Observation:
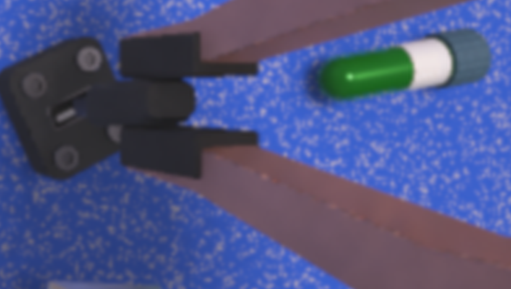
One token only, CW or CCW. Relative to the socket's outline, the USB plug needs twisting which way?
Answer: CCW

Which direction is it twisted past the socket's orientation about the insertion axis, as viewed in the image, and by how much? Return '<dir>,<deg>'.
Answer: clockwise,24.3

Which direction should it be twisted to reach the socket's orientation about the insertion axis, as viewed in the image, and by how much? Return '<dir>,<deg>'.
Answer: counterclockwise,24.3

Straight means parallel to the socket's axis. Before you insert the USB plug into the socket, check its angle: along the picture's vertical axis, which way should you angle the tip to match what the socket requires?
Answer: Up

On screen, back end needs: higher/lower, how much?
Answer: Lower, 3.6°

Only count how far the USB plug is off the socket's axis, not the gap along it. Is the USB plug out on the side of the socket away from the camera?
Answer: Yes

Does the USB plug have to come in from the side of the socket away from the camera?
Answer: Yes

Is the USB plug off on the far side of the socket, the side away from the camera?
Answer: Yes

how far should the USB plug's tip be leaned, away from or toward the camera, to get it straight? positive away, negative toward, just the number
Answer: -2.2°
